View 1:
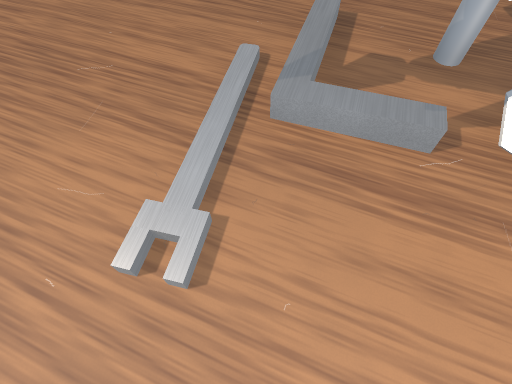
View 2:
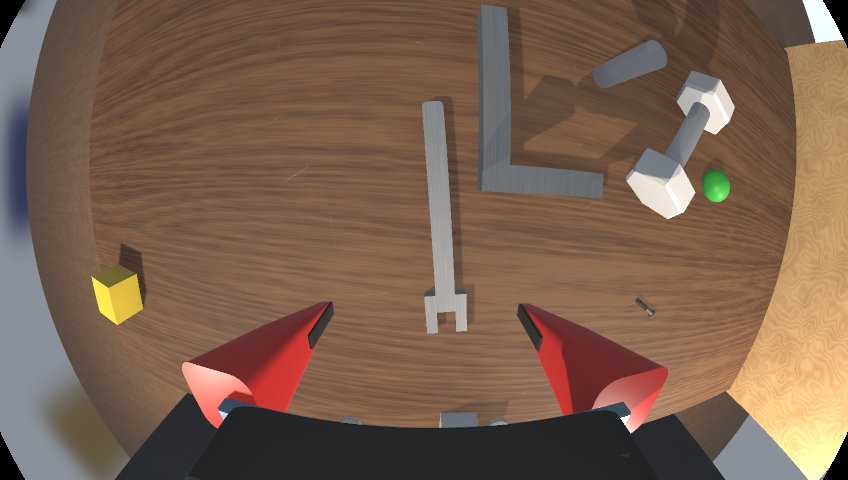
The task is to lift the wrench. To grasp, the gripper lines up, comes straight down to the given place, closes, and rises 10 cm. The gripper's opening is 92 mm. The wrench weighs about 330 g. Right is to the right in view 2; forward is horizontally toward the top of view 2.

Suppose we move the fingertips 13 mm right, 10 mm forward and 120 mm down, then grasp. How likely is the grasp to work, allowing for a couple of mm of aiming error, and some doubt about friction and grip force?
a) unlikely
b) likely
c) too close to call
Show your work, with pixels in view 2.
Open fingertips: (387, 233) and (492, 235)
Their height above the table: 5 mm
Way in: clear.
The fingers overlap it by 5 mm from their tips.
Width at the pads: 17 mm
Once gripped, the pads press on it about 5° from head-on.
Weight: about 330 g
Center of mass: (441, 235), 1 mm horizontally from the middle of where it's gripped
The pads can hold that.
Answer: b

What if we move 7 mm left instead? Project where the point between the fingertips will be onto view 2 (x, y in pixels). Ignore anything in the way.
(411, 310)

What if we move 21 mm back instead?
(425, 346)

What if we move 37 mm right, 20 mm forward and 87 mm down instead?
(475, 230)

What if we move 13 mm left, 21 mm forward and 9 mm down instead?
(398, 262)
